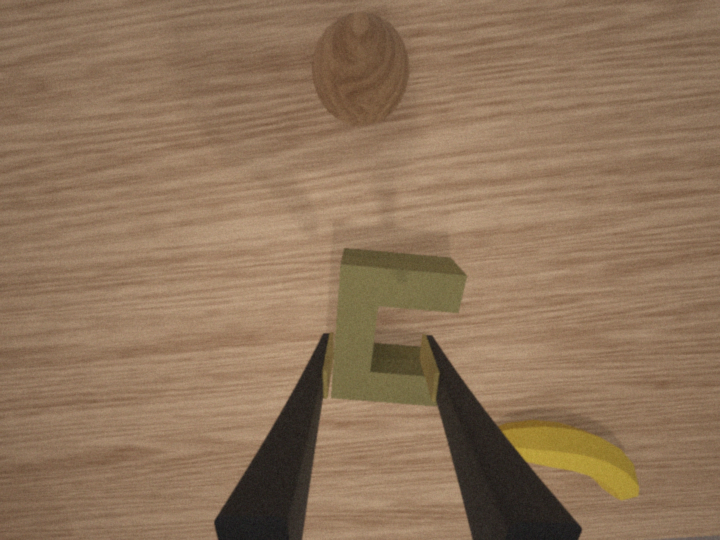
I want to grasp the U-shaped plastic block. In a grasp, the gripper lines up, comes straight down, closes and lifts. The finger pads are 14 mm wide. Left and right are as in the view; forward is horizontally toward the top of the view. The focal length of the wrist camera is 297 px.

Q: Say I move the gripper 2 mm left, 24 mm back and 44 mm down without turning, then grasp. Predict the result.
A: A finger hits the U-shaped plastic block on the way in.

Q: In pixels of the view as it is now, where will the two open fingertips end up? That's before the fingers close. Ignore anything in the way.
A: (338, 335) and (402, 336)

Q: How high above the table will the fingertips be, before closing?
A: 32 mm
